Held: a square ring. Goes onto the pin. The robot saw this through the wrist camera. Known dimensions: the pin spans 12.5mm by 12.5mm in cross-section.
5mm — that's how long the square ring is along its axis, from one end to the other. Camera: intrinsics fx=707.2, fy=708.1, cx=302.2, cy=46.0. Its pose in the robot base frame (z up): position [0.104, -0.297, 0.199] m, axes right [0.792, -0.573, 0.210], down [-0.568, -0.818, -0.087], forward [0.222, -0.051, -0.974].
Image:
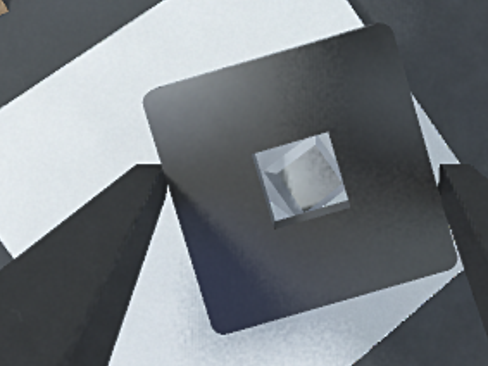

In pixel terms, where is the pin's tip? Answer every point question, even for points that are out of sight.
(310, 178)
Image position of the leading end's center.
(301, 174)
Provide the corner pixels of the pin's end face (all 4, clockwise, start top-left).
(276, 173), (315, 144), (342, 183), (304, 213)
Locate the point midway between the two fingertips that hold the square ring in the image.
(302, 177)
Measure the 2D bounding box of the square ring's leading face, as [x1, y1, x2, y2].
[145, 19, 454, 325]
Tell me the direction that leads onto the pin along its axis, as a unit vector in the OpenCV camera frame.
[-0.21, 0.09, 0.97]
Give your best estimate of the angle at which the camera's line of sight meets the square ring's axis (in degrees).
14
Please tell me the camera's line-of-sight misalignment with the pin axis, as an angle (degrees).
14
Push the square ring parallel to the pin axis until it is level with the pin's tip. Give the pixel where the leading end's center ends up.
(290, 169)
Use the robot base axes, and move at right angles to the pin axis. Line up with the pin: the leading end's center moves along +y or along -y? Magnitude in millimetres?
3.6 mm -y
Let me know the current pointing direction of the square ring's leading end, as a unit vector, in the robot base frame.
[0.25, 0.00, -0.97]
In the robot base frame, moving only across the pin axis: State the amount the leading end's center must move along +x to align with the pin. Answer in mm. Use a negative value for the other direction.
2.1
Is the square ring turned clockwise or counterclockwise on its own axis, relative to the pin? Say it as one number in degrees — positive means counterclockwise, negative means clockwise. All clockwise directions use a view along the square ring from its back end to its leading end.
-19
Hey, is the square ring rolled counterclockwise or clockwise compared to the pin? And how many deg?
19° clockwise
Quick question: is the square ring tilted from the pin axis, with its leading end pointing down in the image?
No
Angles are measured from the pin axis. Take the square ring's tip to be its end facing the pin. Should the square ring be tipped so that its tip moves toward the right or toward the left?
Its tip should move toward the left.
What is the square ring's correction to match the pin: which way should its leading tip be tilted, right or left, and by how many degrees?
Left, 12 degrees
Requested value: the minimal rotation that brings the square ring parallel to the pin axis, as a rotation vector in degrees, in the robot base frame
[0, 15, 0]
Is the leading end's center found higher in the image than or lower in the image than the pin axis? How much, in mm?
1.7 mm higher
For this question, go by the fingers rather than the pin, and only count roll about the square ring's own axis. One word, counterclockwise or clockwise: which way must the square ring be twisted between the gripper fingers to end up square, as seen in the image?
clockwise
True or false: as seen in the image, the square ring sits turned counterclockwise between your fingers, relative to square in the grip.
True
